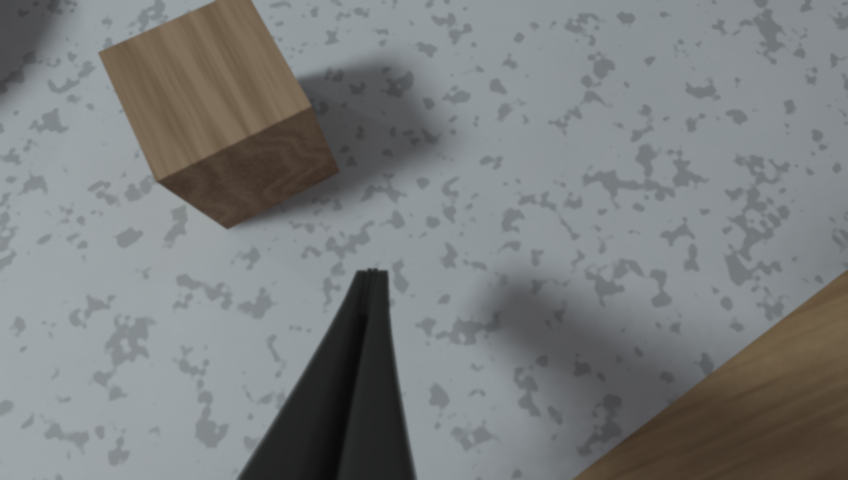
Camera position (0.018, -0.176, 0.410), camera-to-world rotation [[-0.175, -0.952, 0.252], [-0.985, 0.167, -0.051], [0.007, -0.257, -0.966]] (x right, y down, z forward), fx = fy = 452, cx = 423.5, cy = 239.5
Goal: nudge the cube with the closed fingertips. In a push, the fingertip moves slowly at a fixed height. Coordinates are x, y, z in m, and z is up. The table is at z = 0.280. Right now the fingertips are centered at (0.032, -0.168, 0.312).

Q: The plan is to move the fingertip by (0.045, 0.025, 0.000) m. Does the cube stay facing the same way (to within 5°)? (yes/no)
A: yes
